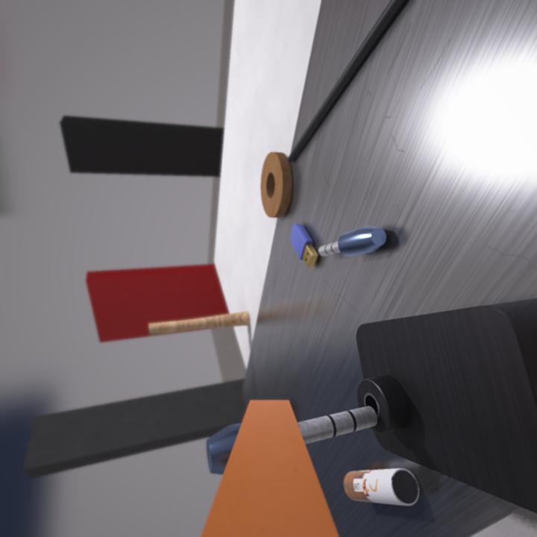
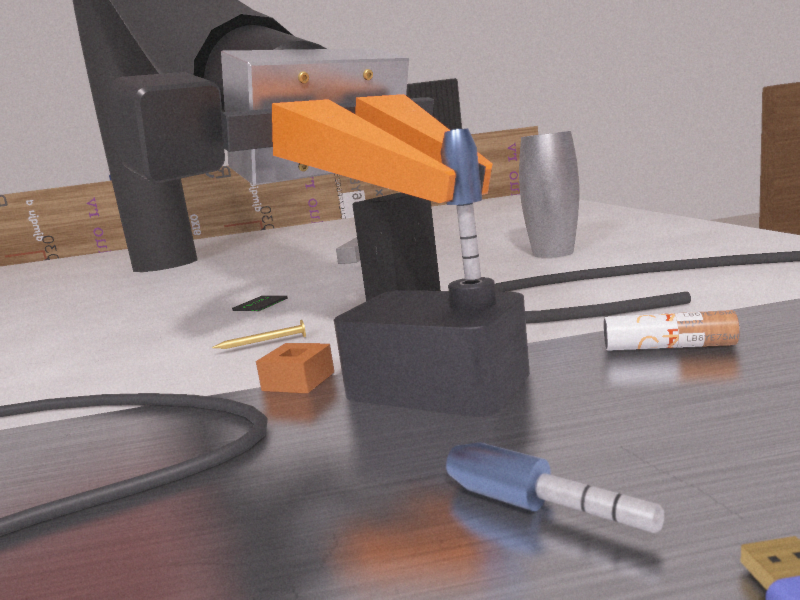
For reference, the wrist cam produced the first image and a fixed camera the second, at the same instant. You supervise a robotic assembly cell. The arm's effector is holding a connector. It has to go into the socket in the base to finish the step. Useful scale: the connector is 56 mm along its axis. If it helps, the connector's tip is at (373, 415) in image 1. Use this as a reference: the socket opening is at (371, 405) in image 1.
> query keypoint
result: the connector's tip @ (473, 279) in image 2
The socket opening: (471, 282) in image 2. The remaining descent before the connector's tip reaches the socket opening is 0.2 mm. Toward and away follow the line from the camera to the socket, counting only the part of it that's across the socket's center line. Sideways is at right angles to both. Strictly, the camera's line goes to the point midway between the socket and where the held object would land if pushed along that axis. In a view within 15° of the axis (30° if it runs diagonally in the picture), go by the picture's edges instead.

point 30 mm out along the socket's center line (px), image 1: (291, 425)
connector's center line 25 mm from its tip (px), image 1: (307, 431)
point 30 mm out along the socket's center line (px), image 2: (463, 203)
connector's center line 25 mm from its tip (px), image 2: (465, 215)
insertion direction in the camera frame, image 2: [0.12, 0.96, 0.25]
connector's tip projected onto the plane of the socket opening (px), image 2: (473, 280)
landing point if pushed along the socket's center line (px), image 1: (374, 415)
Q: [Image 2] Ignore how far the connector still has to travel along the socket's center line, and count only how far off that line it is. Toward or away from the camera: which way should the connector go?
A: Toward the camera
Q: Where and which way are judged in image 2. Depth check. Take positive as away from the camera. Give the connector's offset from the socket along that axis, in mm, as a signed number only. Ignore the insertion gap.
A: +3
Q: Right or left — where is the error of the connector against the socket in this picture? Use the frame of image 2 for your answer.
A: Right
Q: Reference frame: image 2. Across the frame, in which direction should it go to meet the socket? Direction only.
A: left
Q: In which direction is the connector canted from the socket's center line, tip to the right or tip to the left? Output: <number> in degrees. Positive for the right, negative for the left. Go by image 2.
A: 1
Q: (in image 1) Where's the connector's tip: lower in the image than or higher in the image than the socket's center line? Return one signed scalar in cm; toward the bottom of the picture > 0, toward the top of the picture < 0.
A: 0.3
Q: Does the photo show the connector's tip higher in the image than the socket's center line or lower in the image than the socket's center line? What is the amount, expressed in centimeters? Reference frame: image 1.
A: 0.3 cm lower
